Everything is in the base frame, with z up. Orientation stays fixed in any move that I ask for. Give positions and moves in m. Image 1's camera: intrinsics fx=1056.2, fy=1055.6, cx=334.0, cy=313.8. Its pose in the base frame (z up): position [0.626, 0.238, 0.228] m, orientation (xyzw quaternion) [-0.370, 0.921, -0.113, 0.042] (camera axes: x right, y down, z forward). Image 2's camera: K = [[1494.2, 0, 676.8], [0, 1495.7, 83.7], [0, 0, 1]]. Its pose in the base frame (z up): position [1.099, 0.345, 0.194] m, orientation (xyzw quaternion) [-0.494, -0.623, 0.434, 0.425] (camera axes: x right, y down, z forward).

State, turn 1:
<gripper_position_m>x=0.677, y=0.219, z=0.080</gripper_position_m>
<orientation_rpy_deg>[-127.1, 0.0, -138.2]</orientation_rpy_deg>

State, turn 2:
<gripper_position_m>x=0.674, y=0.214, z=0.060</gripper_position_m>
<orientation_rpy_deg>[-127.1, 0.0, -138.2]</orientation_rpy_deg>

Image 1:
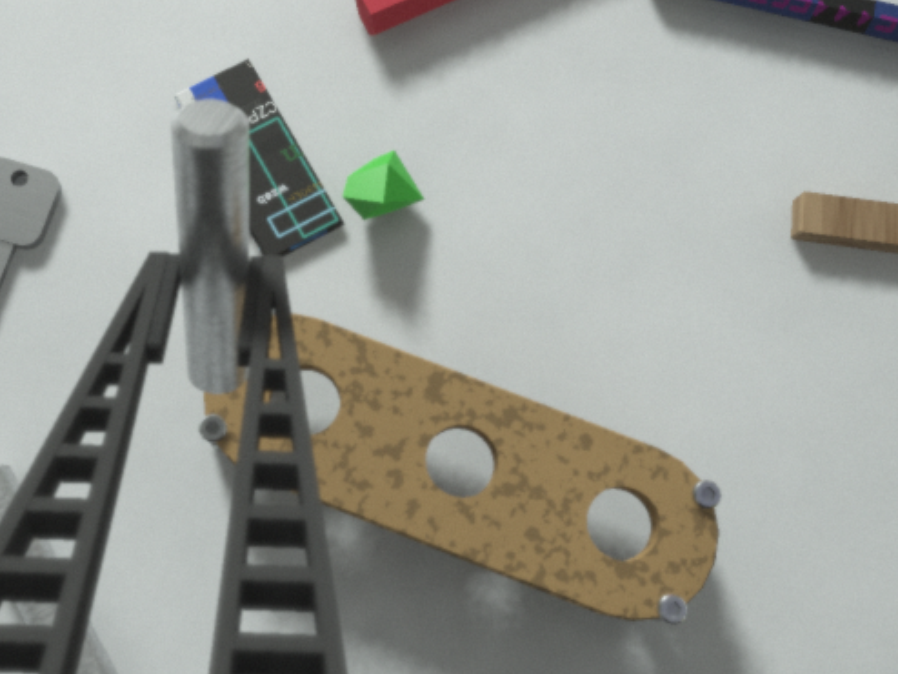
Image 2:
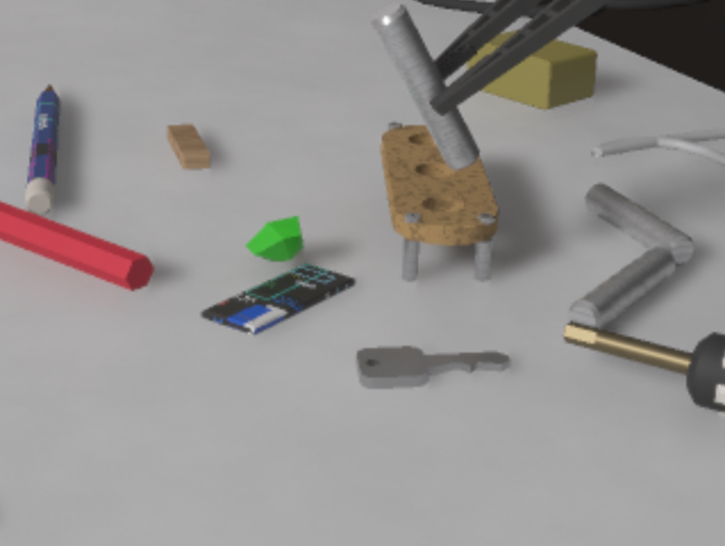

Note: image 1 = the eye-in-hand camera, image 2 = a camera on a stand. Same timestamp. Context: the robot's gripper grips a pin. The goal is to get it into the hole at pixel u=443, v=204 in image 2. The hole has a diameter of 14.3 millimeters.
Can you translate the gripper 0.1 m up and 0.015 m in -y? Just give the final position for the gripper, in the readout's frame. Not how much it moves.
x=0.674, y=0.199, z=0.160
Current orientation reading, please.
[-127.1, 0.0, -138.2]
